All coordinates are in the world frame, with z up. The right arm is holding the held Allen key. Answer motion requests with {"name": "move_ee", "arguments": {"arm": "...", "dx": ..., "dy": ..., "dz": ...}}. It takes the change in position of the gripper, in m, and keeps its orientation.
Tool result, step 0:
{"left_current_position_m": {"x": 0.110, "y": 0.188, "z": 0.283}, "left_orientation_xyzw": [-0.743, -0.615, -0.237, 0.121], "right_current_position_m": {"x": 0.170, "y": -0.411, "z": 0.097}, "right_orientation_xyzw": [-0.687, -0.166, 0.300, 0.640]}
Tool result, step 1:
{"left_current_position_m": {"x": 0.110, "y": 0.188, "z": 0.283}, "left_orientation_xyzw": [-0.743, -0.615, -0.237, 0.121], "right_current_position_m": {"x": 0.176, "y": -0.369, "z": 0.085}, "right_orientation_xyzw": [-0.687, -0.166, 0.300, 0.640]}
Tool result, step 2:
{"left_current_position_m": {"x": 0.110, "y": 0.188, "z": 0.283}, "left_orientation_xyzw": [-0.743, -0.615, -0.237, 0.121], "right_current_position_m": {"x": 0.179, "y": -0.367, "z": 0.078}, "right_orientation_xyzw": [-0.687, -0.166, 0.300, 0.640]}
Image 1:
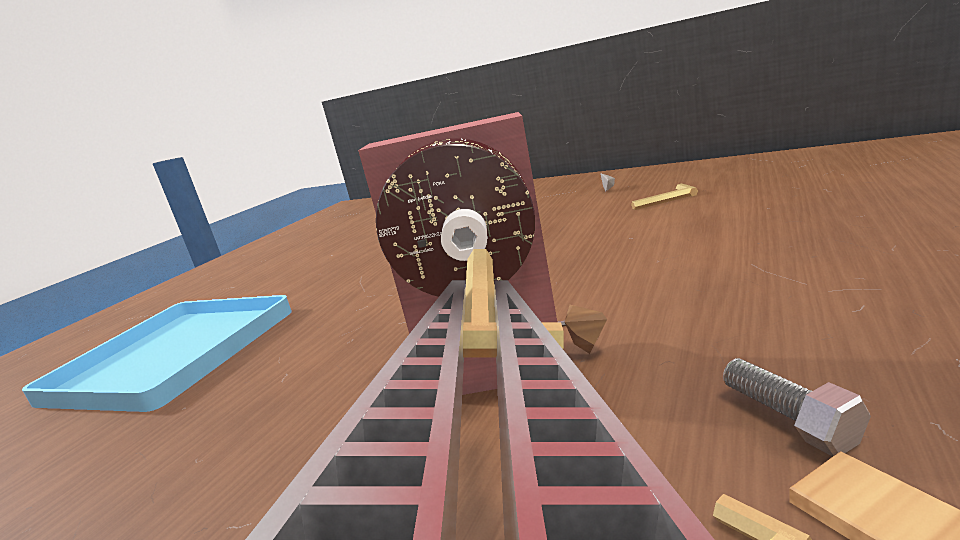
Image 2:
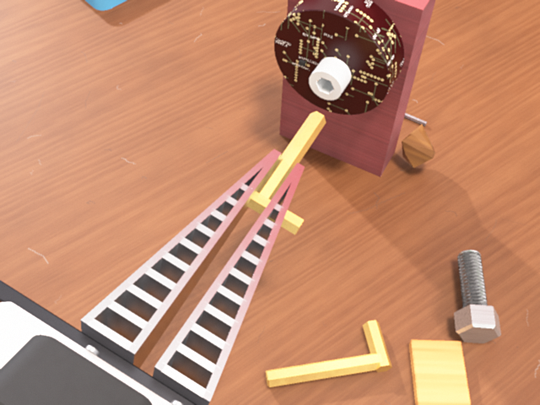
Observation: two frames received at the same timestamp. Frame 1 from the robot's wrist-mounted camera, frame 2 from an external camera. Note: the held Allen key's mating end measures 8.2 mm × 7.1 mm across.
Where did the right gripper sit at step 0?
{"x": 0.170, "y": -0.411, "z": 0.097}
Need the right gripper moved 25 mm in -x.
{"name": "move_ee", "arguments": {"arm": "right", "dx": -0.025, "dy": 0.000, "dz": 0.000}}
